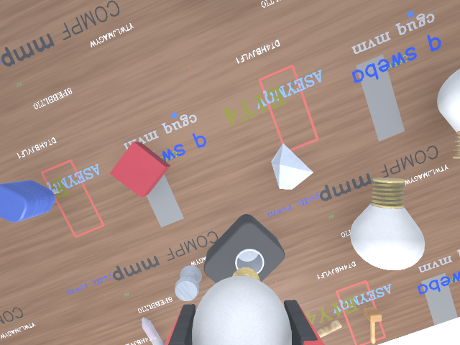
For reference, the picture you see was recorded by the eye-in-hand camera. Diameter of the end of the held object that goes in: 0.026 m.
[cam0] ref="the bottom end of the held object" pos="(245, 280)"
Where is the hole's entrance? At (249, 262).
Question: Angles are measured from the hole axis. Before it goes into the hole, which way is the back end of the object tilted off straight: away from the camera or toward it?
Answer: The back end is tilted 8.9° toward the camera.
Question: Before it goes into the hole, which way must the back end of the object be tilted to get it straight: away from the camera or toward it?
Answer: The back end must be tilted 8.9° away from the camera.
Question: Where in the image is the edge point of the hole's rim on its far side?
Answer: (251, 274)
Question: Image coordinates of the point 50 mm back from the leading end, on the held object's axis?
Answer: (242, 318)
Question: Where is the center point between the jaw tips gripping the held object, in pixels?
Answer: (240, 319)
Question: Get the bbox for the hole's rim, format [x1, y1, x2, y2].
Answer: [236, 250, 262, 274]
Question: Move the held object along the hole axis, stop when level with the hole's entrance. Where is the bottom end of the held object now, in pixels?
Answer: (243, 265)
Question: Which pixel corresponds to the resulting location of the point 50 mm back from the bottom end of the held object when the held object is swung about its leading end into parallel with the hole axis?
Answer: (252, 328)
